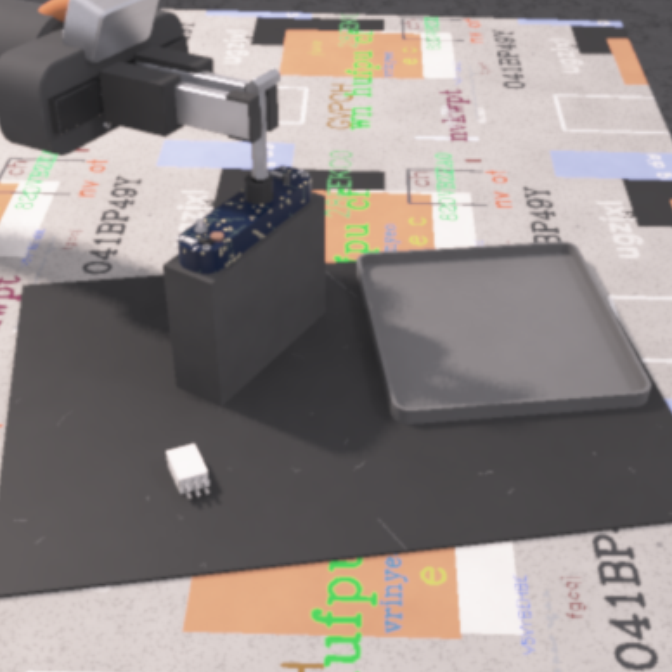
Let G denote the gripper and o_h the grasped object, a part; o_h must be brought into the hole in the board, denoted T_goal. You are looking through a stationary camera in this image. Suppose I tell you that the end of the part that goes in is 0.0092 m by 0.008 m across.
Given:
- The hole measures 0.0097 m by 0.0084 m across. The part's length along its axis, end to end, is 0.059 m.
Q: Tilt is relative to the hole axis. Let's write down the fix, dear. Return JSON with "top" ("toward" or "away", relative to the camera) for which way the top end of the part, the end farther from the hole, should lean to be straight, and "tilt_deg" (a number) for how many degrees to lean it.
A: {"top": "toward", "tilt_deg": 4}

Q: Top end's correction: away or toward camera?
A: toward
